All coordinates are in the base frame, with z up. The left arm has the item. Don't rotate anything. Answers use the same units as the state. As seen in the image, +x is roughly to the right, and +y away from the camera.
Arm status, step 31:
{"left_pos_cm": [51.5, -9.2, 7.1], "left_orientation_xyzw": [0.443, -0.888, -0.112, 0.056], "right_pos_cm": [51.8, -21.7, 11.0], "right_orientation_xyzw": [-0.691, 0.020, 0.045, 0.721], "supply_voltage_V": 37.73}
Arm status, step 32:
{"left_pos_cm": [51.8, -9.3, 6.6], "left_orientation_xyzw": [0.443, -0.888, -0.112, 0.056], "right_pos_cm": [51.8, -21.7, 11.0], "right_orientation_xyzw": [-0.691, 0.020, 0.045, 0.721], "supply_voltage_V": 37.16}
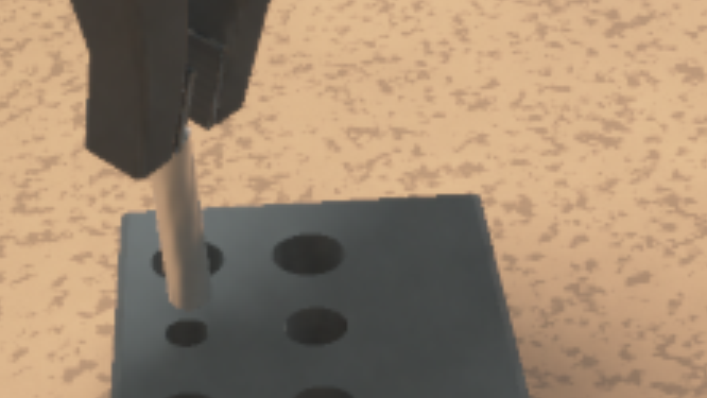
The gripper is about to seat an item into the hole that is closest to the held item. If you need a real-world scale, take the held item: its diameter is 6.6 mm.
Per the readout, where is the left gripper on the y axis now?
-9.3

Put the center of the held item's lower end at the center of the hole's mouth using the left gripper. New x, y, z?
[51.7, -9.2, 5.9]
